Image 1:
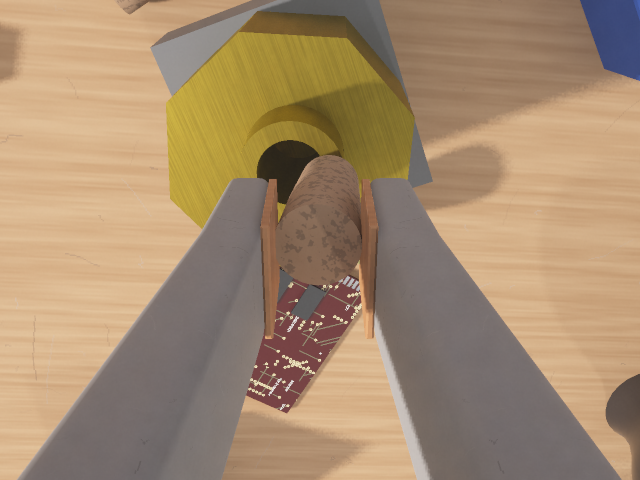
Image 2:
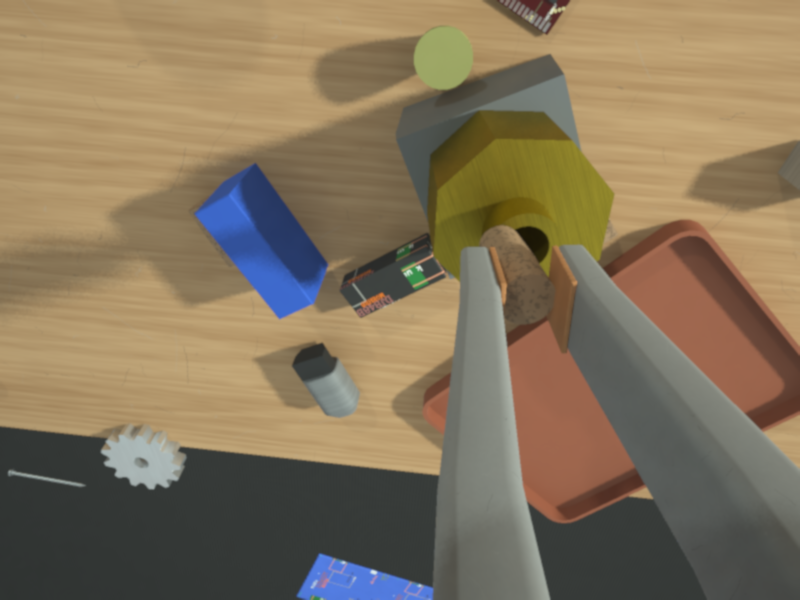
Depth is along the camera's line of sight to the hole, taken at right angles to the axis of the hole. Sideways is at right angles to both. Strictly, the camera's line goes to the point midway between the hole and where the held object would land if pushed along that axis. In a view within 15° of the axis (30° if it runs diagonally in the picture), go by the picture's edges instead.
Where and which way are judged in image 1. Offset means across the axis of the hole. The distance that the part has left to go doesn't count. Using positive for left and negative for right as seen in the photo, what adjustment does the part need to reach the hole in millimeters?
+8.4 mm
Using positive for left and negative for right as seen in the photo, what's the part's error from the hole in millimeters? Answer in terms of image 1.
-8.4 mm
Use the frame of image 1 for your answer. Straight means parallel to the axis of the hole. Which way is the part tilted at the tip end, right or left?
Right
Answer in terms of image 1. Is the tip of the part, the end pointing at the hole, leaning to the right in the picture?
Yes
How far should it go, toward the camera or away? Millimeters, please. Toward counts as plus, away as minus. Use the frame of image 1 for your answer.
+1.1 mm
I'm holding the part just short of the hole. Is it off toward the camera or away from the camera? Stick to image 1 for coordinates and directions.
It's off away from the camera.
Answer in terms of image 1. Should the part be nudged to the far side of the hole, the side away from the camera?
No
